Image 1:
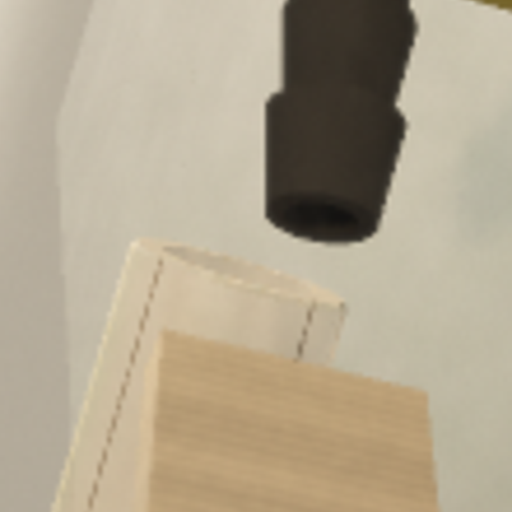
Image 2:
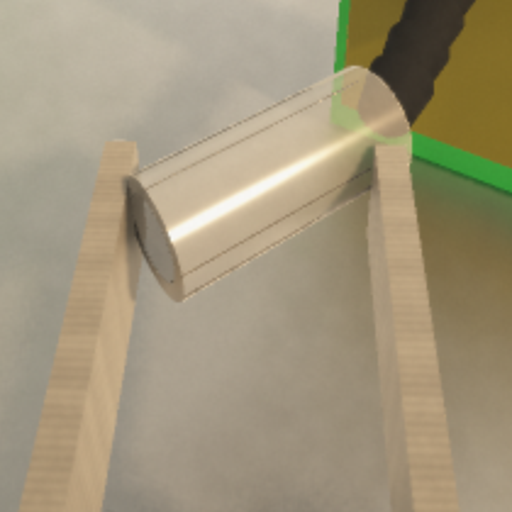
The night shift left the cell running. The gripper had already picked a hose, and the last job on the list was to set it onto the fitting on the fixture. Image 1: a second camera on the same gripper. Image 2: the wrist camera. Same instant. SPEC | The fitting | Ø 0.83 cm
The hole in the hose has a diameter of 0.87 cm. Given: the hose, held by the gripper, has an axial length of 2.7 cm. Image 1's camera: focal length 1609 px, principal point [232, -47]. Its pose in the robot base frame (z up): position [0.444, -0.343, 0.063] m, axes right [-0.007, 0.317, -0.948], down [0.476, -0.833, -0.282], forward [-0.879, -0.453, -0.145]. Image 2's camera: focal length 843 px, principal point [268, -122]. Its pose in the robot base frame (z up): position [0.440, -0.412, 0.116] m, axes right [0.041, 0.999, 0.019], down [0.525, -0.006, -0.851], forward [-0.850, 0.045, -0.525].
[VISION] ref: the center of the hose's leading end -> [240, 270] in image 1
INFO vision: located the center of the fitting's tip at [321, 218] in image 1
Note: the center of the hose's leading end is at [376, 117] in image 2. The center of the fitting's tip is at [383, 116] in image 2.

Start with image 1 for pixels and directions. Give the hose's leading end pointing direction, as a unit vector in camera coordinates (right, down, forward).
[0.28, -0.96, 0.08]
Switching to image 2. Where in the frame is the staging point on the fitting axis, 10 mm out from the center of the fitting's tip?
[351, 179]
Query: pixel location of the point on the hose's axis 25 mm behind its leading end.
[175, 225]
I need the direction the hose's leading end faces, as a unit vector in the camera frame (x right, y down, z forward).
[0.83, -0.27, 0.49]
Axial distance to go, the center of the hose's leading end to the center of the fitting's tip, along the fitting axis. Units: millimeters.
4 mm
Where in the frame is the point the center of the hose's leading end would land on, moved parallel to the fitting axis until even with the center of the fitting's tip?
[389, 91]
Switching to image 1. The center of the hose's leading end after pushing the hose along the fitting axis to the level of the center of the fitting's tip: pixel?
[252, 197]
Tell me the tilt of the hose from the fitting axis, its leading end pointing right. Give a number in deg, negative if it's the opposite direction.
7
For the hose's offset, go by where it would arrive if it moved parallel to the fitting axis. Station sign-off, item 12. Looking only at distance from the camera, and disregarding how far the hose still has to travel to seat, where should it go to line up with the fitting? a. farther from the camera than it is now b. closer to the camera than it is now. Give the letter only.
a
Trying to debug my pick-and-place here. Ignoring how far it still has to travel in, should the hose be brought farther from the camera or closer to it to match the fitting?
Farther
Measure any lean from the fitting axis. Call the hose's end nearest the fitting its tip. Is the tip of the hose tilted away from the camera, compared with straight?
No
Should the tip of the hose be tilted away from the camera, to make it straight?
Yes
